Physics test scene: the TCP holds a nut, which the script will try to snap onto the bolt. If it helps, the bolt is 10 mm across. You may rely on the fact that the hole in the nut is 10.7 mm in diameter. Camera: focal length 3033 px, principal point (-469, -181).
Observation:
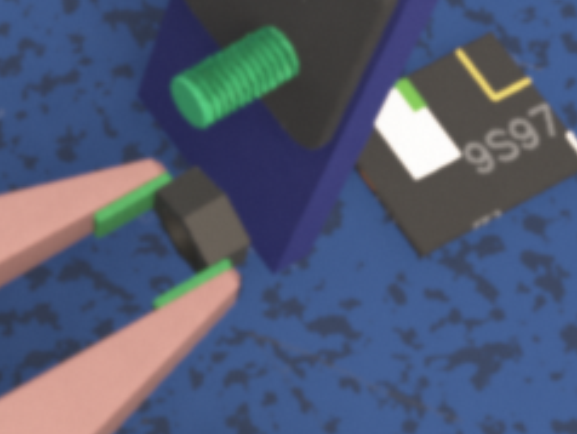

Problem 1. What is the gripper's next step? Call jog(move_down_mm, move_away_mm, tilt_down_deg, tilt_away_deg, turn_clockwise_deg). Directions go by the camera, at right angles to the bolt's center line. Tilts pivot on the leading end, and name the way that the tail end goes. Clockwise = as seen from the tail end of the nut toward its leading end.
jog(-18.5, -8.5, 0, -8, 0)
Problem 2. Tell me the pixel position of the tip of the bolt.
(187, 103)
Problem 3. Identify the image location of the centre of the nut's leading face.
(222, 212)
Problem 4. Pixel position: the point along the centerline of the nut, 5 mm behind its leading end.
(197, 226)
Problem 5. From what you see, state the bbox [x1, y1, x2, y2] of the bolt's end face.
[170, 78, 205, 128]
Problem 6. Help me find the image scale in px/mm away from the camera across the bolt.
2.2
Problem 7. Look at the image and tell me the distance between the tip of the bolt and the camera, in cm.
52.8 cm
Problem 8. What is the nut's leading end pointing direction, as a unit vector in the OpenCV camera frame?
[0.87, -0.48, 0.11]
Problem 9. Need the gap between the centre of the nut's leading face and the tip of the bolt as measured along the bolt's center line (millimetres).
1.6
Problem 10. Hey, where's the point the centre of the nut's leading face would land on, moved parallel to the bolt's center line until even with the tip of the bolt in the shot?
(229, 207)
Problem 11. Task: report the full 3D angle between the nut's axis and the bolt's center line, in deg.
8
